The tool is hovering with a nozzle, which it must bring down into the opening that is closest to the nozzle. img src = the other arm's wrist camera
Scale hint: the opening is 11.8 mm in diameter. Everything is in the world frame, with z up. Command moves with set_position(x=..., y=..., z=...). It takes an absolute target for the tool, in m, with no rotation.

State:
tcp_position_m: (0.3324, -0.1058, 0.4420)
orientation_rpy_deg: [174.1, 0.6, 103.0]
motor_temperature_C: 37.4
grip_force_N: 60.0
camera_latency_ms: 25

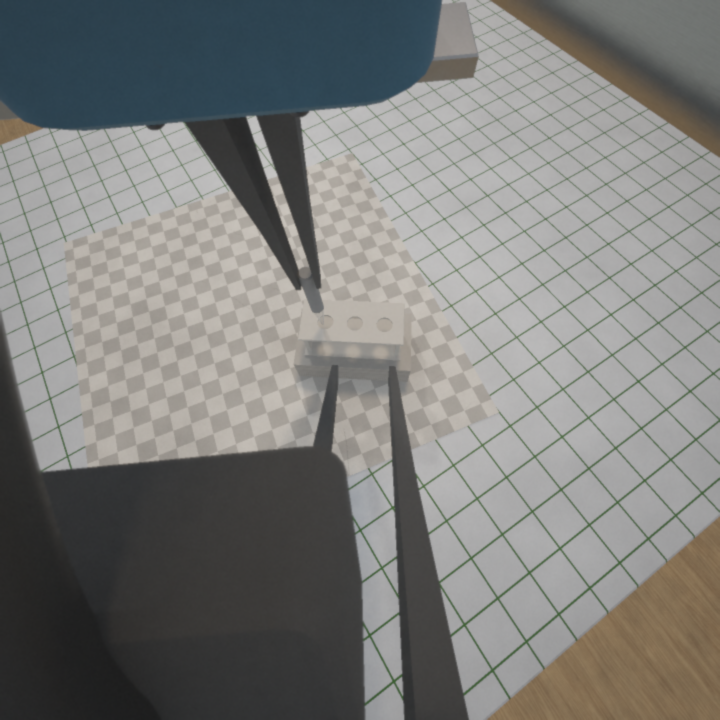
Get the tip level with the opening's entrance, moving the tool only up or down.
set_position(x=0.3324, y=-0.1058, z=0.4405)
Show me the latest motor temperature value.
37.4 C
